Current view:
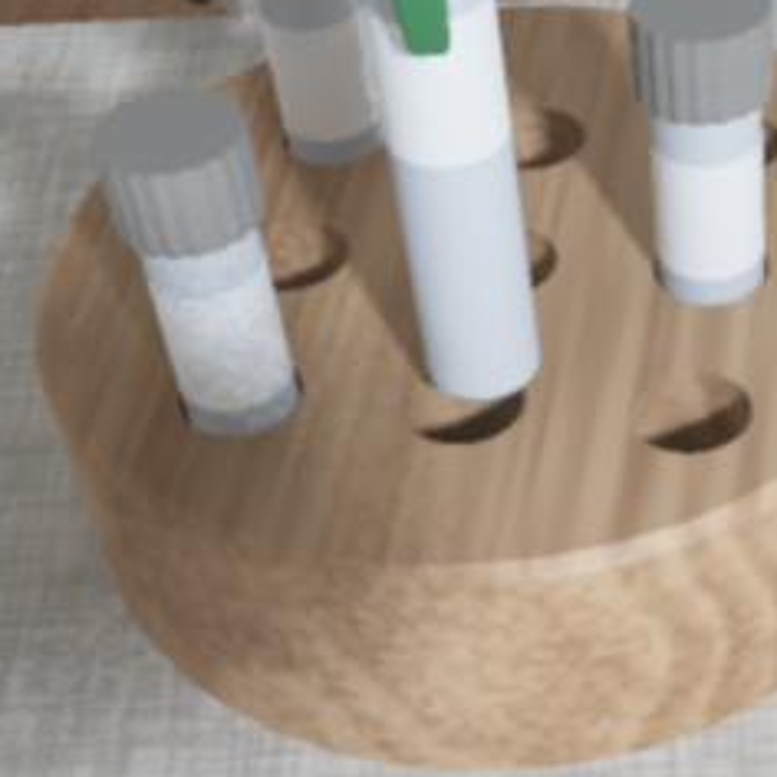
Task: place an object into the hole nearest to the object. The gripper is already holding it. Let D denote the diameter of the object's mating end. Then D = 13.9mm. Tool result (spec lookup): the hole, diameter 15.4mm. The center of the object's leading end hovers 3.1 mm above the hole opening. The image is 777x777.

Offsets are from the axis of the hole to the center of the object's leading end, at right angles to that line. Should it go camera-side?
Yes.
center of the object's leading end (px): (484, 367)
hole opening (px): (464, 403)
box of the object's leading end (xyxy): [434, 335, 534, 400]
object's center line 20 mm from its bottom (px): (464, 235)
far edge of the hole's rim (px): (458, 363)
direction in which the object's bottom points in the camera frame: [0.03, 0.65, 0.76]
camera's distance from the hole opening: 25.7 cm
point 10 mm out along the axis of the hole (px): (453, 340)
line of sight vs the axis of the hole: 49 deg
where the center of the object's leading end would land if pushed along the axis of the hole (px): (487, 386)
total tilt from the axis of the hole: 0 deg
